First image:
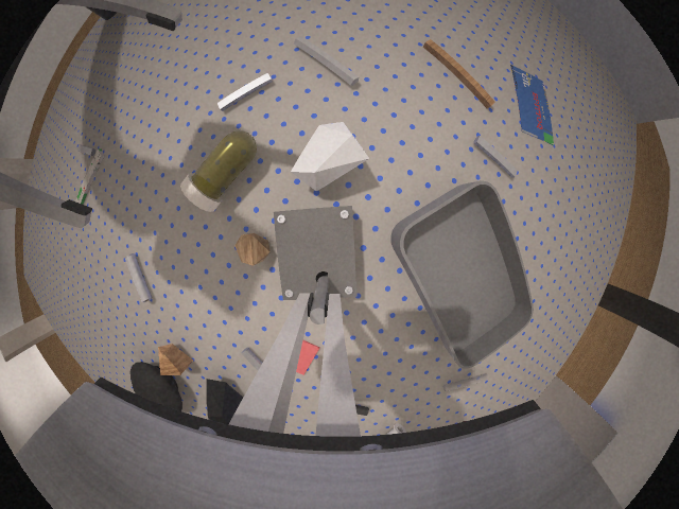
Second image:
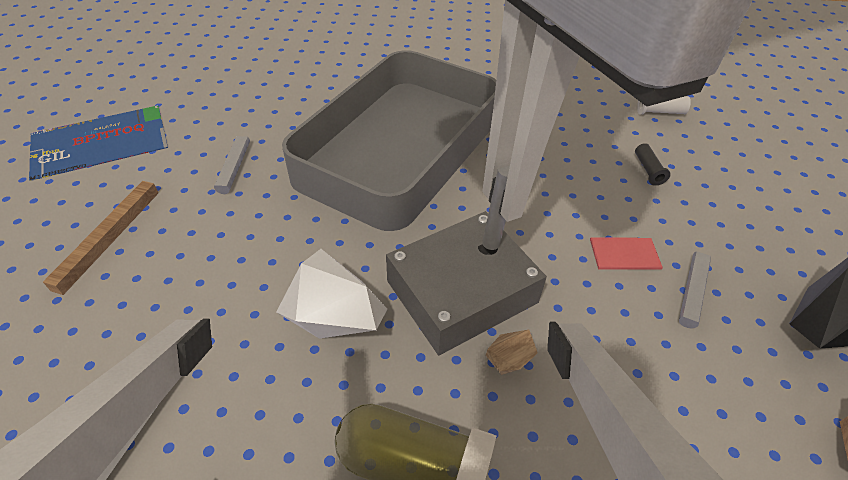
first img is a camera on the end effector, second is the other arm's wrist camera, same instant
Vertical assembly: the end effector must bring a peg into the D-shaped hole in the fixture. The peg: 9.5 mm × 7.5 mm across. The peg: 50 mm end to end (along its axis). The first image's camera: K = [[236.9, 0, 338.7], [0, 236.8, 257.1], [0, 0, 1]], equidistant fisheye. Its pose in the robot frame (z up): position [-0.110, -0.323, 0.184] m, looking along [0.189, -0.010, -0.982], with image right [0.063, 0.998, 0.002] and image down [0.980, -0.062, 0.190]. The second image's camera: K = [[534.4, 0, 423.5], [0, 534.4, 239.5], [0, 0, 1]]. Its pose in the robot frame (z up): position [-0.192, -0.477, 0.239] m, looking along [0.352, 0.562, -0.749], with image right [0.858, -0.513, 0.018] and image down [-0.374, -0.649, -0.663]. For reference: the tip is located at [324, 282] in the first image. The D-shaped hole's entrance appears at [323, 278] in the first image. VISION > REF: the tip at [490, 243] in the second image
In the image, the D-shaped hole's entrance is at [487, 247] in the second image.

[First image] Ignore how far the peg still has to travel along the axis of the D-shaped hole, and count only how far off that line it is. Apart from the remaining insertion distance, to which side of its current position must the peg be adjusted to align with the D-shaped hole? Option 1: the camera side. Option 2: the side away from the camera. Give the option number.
1

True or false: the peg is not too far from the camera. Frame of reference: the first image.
False

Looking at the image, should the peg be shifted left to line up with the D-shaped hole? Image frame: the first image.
Yes

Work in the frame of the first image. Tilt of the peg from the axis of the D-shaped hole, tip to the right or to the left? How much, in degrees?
1° left

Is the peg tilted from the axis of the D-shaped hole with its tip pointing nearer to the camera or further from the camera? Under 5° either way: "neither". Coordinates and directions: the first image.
neither

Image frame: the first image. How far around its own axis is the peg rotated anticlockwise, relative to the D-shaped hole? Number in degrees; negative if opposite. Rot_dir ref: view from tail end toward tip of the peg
-4
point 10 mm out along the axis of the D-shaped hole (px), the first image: [322, 283]
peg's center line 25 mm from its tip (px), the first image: [322, 296]
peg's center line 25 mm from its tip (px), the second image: [498, 209]
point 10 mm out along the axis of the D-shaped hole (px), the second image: [489, 234]
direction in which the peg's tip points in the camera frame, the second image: [-0.07, 0.68, 0.73]
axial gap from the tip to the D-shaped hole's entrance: 1.5 mm
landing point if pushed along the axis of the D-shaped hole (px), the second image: [490, 245]
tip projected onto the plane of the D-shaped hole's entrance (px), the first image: [324, 281]

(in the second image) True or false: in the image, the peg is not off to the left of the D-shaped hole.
True
